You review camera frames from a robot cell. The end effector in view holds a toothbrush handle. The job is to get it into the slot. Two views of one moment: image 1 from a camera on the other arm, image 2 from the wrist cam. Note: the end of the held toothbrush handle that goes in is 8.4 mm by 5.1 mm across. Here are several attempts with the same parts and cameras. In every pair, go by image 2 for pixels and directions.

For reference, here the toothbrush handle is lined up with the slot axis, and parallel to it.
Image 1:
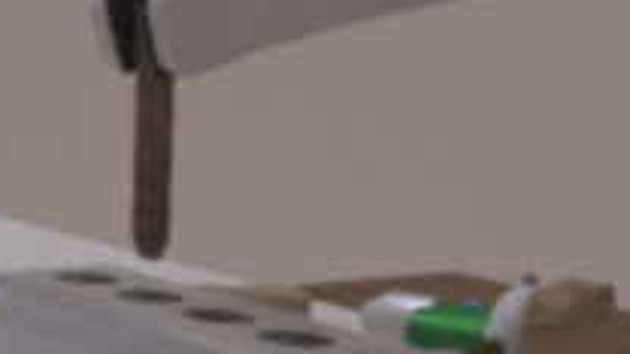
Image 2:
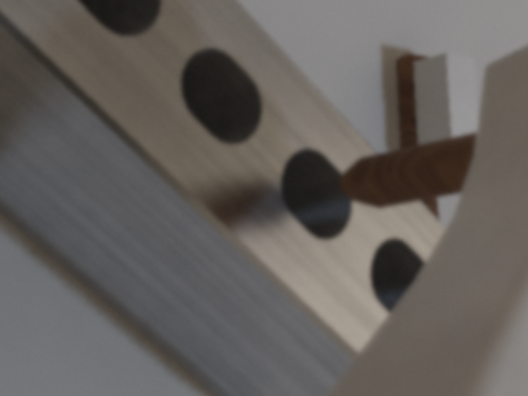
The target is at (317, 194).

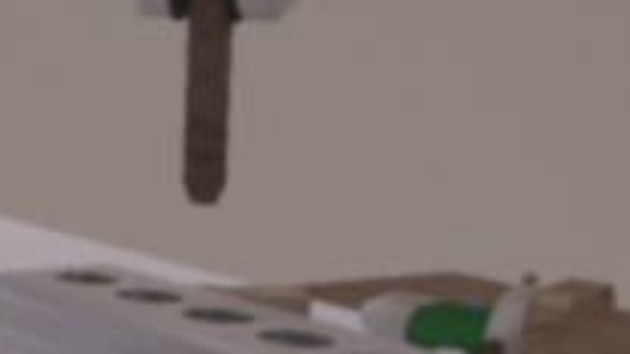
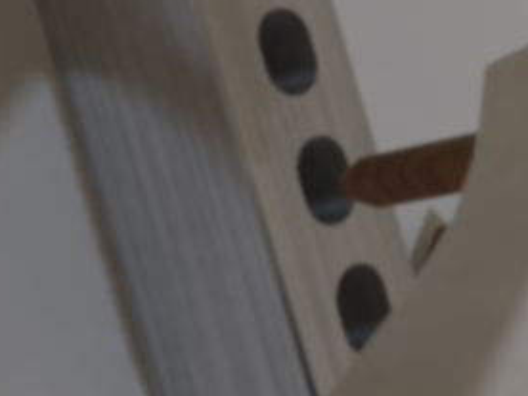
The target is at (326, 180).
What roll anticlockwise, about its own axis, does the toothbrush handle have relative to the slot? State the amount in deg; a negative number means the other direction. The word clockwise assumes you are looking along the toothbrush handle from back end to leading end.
33
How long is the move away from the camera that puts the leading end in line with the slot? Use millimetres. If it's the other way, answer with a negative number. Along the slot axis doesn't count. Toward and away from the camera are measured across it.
11.6
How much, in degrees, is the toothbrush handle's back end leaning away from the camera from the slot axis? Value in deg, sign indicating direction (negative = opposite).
0
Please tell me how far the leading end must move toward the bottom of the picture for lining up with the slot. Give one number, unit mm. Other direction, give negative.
-1.8
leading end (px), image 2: (351, 186)
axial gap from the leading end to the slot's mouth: 16.5 mm
